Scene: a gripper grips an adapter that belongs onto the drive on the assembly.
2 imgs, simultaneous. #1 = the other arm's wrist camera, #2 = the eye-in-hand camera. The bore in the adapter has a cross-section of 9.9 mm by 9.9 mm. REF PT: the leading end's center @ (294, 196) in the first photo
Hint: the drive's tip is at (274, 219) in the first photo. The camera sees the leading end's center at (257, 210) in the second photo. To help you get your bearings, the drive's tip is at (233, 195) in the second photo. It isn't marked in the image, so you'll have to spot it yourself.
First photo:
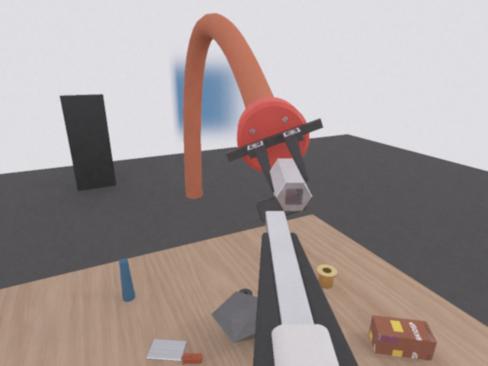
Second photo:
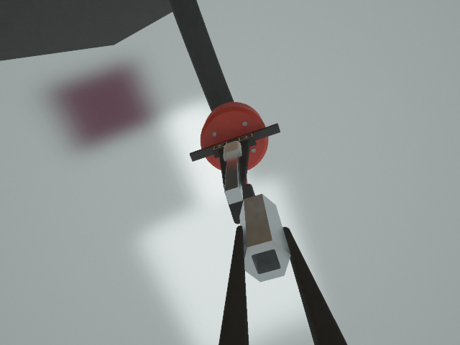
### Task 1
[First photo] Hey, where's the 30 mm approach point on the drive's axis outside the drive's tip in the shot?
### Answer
(270, 195)
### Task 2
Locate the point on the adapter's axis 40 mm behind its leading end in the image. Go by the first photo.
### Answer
(285, 173)
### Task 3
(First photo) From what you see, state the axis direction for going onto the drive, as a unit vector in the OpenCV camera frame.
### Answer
[0.00, 0.36, -0.93]
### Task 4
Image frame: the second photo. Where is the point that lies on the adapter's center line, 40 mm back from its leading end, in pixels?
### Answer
(264, 254)
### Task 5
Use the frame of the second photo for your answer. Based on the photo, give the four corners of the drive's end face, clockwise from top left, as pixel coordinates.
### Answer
(223, 191), (238, 186), (243, 200), (229, 204)
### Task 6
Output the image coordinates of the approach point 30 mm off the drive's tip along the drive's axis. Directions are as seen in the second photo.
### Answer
(233, 219)
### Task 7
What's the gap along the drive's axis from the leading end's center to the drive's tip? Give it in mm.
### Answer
22.9 mm
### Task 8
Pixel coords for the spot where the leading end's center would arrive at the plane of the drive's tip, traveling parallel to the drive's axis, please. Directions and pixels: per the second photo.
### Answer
(254, 193)
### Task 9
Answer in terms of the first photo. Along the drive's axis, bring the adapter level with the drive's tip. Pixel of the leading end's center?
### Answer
(300, 215)
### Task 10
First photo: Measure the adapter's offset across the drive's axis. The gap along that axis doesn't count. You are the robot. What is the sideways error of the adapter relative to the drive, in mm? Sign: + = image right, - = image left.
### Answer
+13.2 mm
